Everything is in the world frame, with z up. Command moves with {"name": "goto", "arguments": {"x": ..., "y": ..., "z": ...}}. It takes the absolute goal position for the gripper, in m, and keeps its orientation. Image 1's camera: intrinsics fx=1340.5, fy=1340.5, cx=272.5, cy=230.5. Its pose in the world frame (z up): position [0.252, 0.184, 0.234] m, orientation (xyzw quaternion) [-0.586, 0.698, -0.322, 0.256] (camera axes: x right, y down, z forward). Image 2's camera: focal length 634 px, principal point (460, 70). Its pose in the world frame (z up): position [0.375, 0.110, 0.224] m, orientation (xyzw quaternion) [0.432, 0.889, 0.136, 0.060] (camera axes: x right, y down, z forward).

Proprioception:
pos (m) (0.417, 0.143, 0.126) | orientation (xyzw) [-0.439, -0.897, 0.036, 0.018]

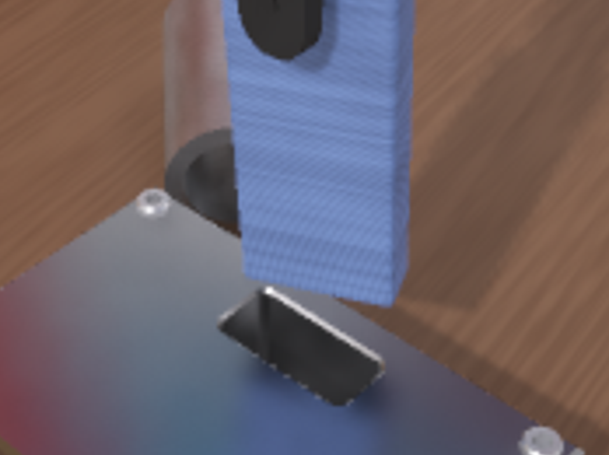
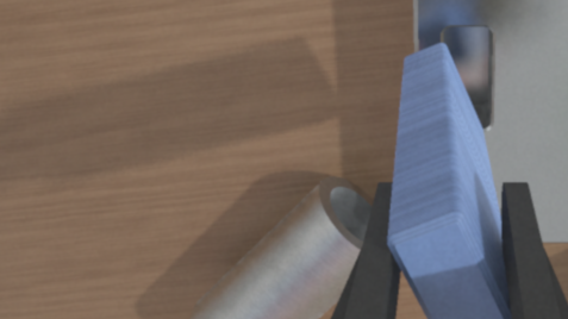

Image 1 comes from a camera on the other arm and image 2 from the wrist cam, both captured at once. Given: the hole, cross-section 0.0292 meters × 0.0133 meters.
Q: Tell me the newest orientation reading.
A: [-0.439, -0.897, 0.036, 0.018]
